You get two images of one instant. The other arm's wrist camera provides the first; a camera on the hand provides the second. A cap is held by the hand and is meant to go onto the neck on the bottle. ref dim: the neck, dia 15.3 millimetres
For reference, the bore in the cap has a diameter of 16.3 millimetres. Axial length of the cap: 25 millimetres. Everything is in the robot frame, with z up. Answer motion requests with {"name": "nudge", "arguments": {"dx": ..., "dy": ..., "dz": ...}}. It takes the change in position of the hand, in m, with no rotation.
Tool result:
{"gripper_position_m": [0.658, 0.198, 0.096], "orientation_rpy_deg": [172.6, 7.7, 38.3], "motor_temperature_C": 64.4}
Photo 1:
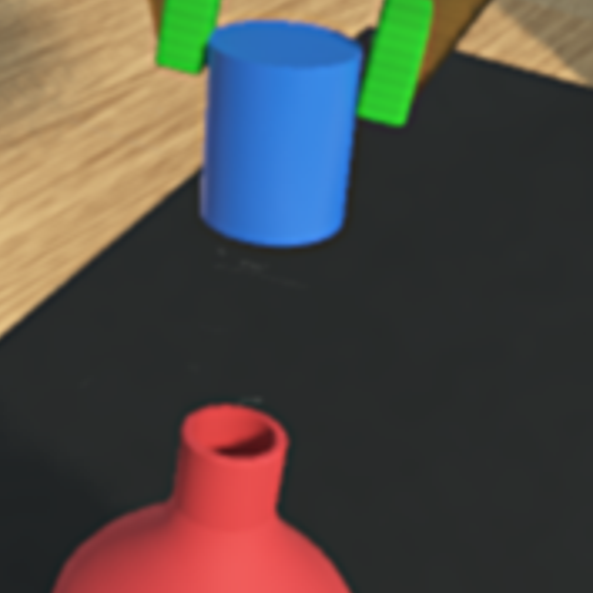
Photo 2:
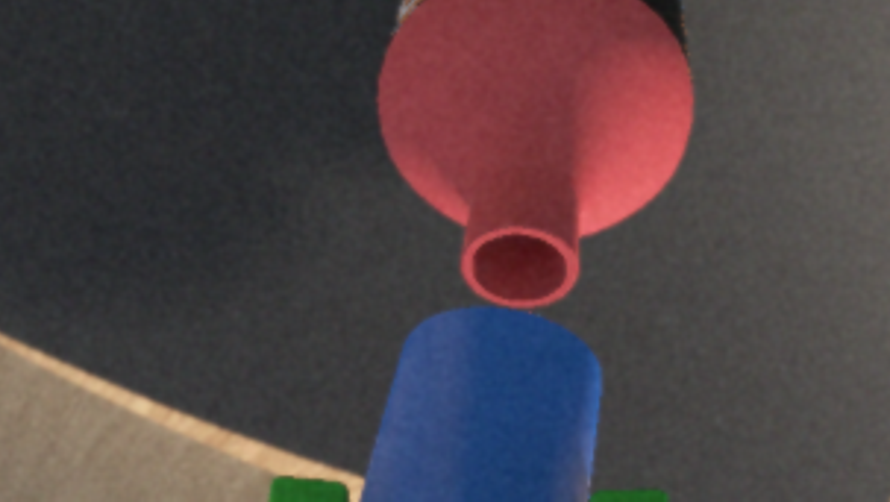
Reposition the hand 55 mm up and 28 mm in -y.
{"name": "nudge", "arguments": {"dx": 0.000, "dy": -0.028, "dz": 0.055}}

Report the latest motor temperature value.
64.4 C
